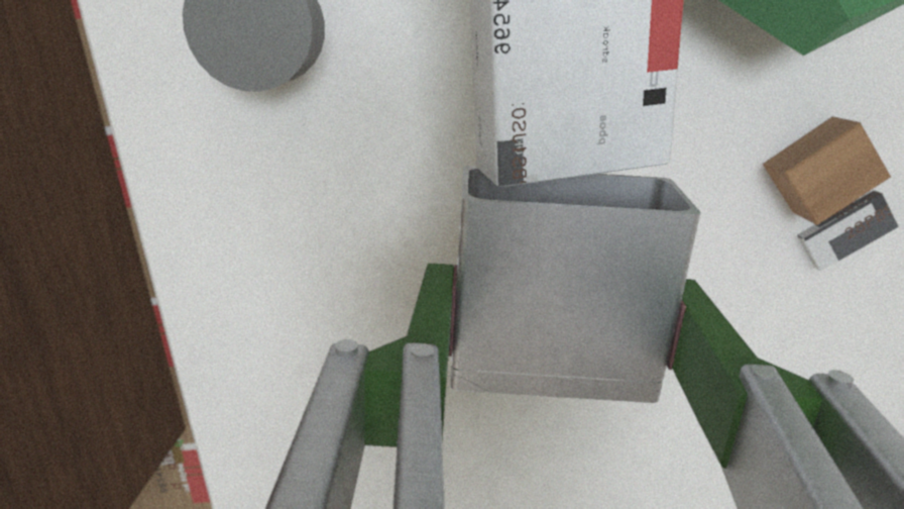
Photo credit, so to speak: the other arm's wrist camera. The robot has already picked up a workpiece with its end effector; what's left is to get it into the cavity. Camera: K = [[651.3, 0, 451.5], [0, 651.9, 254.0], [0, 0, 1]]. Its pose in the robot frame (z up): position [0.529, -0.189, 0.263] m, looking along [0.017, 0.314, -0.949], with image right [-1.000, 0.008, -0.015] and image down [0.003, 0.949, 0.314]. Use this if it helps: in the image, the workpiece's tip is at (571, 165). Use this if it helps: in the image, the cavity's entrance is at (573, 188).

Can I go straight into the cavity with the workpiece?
No. Swing the workpiece's tail end 6 degrees to the right, pivoting on its tip. Twist it 17 degrees clockwise, as seen from its tail end. Move the workpiece 10.0 mm nearer to the camera. Then guide it straight in.
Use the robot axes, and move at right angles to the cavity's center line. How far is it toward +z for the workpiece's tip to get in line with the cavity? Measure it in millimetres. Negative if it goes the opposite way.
+10.0
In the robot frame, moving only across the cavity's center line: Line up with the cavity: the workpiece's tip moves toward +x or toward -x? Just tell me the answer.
+x
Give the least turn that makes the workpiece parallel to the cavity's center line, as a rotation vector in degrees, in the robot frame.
[0, -1, -6]
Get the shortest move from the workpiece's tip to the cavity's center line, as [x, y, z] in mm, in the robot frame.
[0.7, 1.0, 10.0]
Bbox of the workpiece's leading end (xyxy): [477, 146, 670, 187]
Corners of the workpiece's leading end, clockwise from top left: (477, 167), (634, 146), (670, 163), (499, 187)
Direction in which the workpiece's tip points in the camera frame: [0.06, 0.91, 0.41]
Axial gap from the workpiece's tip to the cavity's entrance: 2.8 mm
